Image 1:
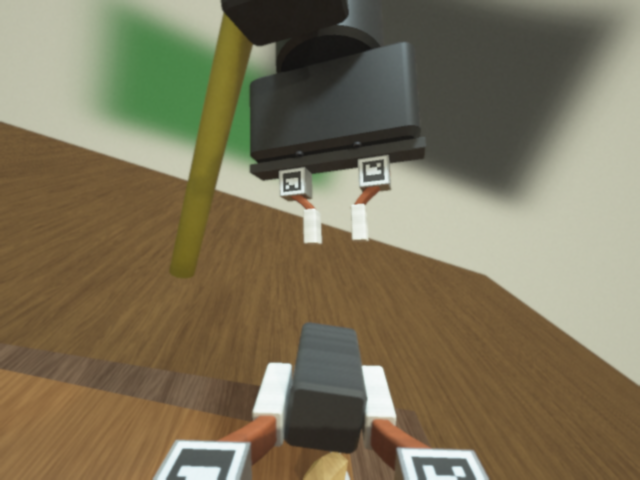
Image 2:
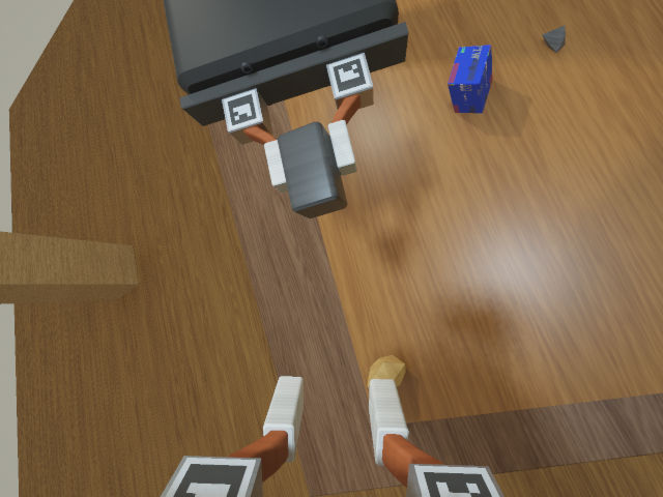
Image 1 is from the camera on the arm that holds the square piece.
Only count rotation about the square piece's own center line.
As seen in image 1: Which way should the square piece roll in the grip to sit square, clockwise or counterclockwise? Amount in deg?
counterclockwise, 7 degrees

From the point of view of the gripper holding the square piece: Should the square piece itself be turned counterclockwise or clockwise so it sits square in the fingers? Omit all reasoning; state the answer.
counterclockwise

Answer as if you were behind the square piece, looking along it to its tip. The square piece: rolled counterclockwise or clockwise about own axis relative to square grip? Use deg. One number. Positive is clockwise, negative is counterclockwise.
+7

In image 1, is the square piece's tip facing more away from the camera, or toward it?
away
